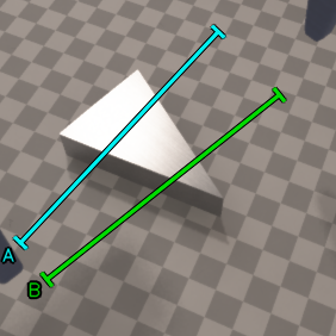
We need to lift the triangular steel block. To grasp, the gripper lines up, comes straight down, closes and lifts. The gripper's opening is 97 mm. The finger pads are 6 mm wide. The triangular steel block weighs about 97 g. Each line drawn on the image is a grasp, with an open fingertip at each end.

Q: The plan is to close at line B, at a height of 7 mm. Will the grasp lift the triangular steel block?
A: Yes.
